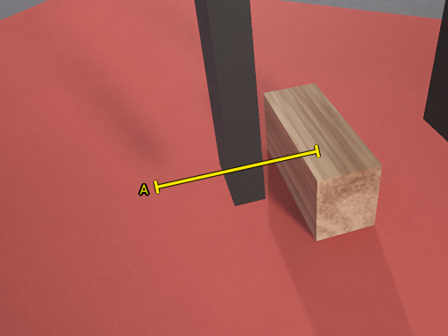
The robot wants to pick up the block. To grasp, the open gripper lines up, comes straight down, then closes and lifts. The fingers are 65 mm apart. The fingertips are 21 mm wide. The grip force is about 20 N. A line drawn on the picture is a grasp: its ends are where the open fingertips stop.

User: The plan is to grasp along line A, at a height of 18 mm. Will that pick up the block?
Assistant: No.
